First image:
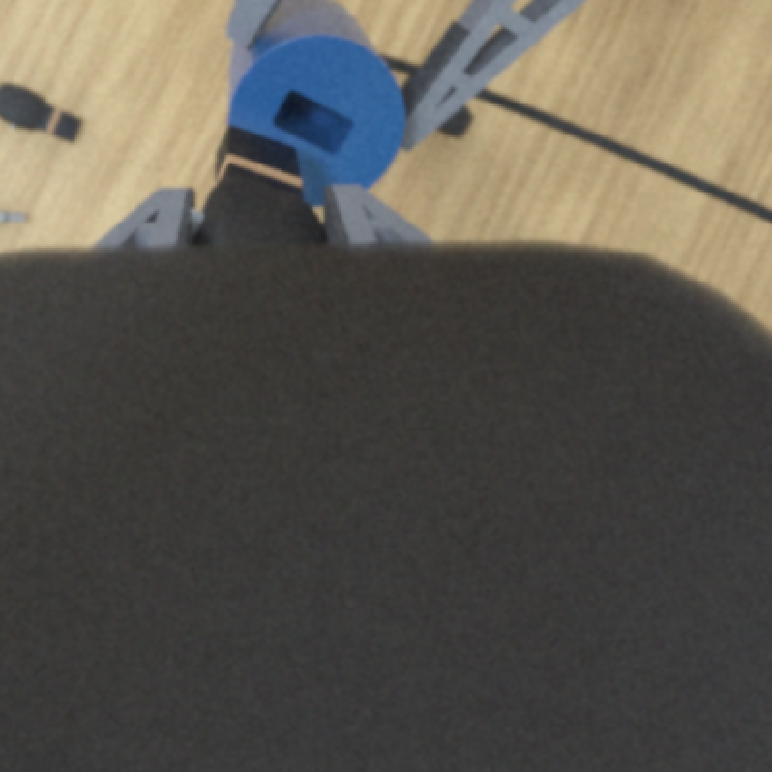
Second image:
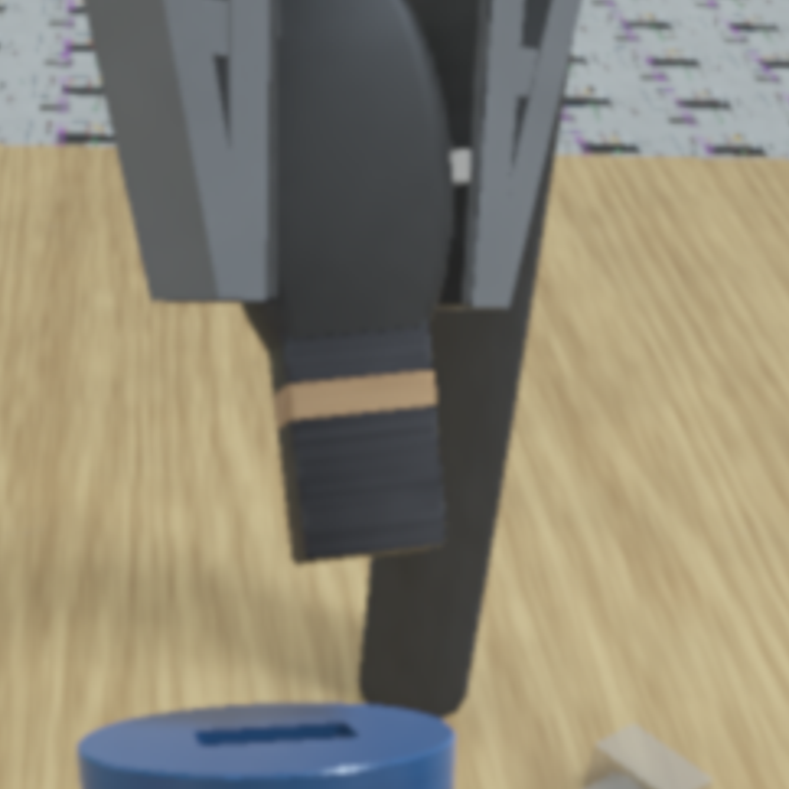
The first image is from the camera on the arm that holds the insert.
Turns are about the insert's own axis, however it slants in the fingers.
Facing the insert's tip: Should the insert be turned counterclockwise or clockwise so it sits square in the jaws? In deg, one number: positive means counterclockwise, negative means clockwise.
-23
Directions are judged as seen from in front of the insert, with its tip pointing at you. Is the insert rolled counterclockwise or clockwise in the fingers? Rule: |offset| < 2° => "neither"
counterclockwise
